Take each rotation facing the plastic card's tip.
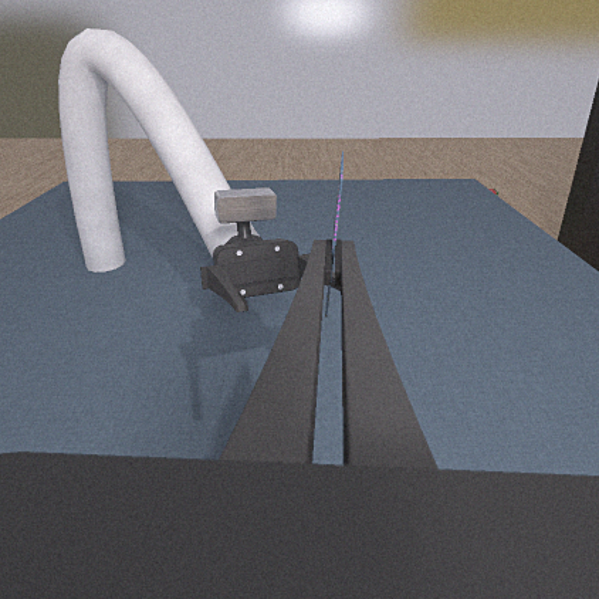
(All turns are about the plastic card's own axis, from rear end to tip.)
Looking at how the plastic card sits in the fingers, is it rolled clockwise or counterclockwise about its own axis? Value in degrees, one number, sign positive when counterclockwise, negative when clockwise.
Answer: 5
